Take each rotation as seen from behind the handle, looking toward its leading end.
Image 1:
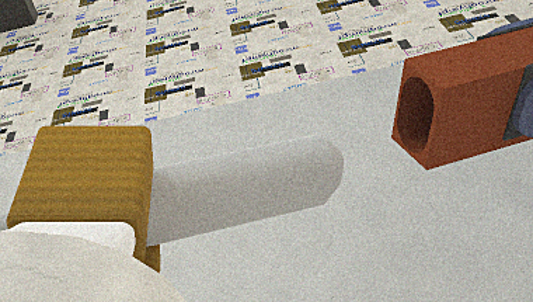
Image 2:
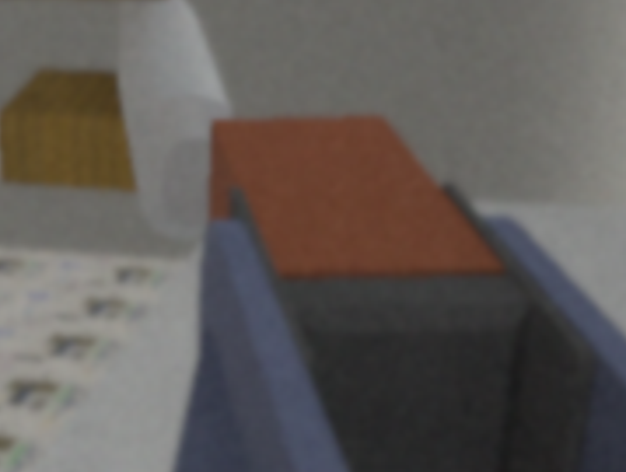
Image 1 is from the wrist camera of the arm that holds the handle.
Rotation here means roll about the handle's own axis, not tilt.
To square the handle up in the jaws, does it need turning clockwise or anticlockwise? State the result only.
Clockwise
